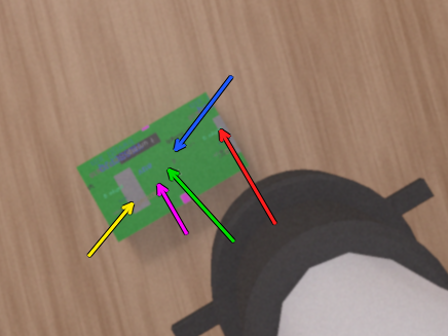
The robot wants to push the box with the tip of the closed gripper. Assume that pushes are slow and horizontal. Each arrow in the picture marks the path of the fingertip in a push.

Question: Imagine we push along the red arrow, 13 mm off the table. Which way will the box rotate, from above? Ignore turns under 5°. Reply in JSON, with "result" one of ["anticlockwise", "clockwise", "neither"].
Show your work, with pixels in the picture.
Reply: The push goes from [274, 223] to [221, 131].
In the picture, it goes mostly up.
The center of mass is at [164, 165].
The push's line passes right of the center of mass.
Pushing up, right of the center of mass, turns it counterclockwise.
Answer: {"result": "anticlockwise"}
